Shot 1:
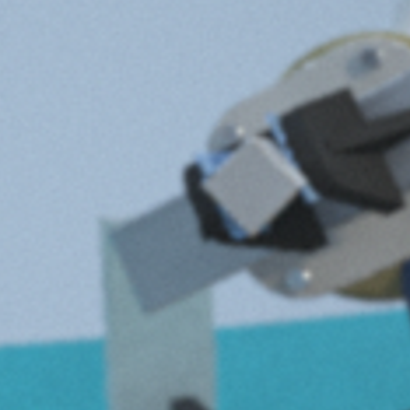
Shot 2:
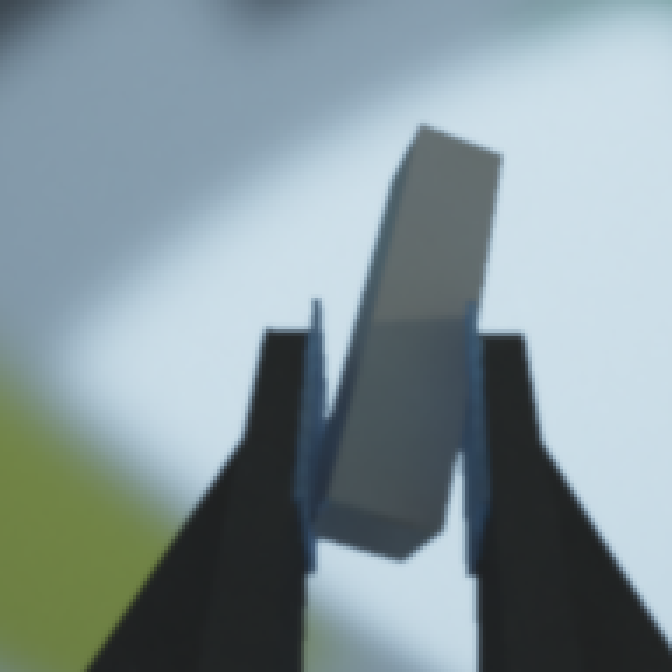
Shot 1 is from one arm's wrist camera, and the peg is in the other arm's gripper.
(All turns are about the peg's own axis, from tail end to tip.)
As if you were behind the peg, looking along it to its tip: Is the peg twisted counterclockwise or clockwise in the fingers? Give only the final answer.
clockwise
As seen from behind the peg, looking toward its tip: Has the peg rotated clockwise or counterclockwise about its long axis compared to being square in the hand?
clockwise
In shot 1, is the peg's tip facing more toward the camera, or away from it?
toward
